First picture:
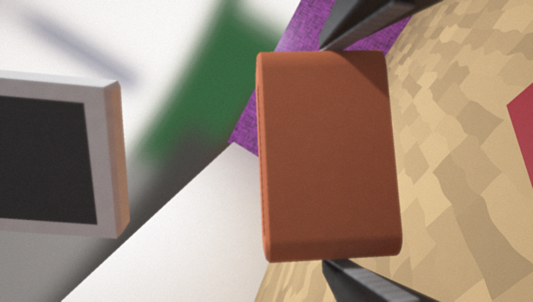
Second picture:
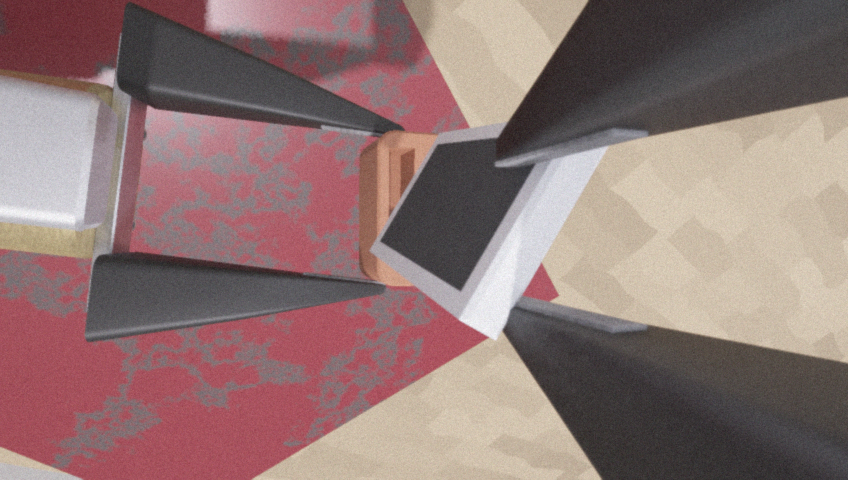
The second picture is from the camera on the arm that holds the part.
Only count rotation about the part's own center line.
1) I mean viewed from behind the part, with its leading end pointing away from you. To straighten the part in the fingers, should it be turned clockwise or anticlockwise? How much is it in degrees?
30° anticlockwise
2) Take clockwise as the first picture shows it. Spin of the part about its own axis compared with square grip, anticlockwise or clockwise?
Anticlockwise
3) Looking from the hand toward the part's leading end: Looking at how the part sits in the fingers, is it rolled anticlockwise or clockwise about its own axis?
Clockwise
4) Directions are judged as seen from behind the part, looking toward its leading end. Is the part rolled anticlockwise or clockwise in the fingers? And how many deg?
30° clockwise
